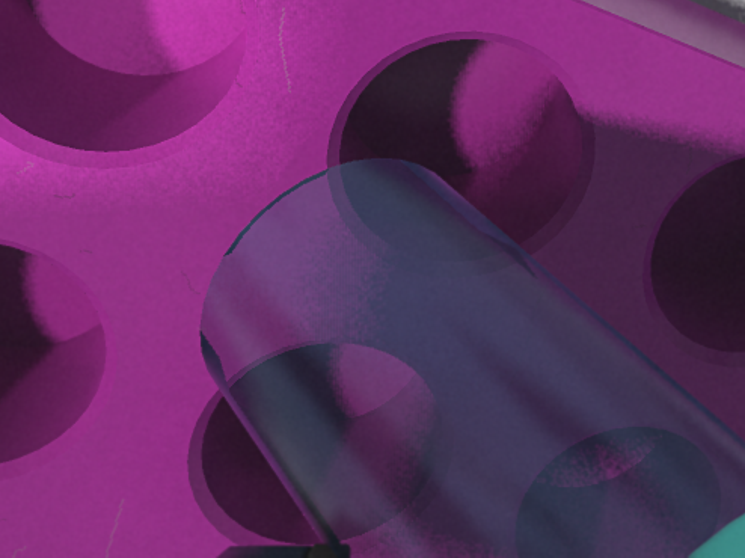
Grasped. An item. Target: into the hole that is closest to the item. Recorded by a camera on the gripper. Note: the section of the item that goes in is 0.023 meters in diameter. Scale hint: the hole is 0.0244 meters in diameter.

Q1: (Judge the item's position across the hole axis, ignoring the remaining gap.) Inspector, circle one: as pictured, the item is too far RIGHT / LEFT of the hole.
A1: Left

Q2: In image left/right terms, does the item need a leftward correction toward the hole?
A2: No

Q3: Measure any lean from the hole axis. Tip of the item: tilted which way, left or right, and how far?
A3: 25° to the left

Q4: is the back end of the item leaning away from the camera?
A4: yes

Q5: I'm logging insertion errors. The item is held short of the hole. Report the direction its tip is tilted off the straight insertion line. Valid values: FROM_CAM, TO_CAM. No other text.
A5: TO_CAM
